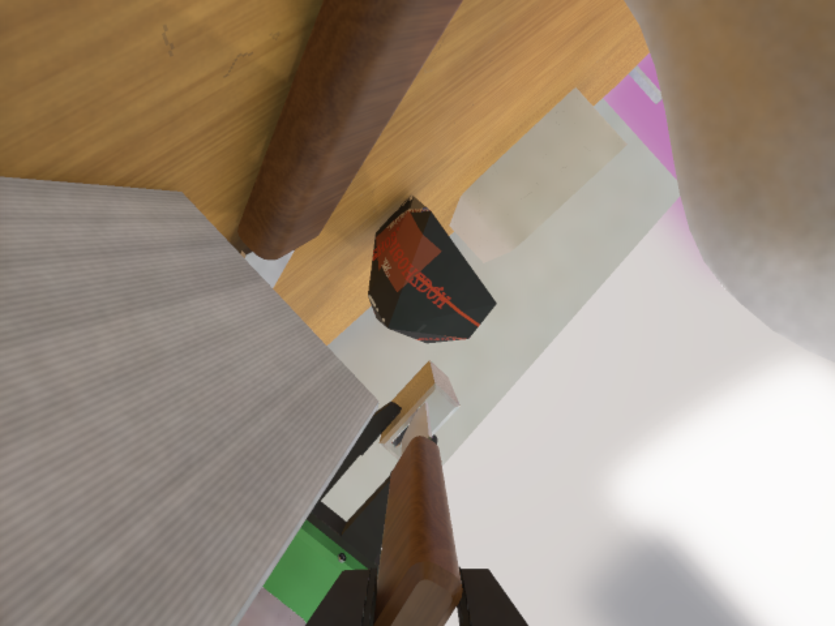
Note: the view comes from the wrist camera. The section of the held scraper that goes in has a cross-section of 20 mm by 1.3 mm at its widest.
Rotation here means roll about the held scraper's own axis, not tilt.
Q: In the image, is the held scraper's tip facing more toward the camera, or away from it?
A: away
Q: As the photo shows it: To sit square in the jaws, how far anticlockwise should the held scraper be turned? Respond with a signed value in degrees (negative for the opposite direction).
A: 32
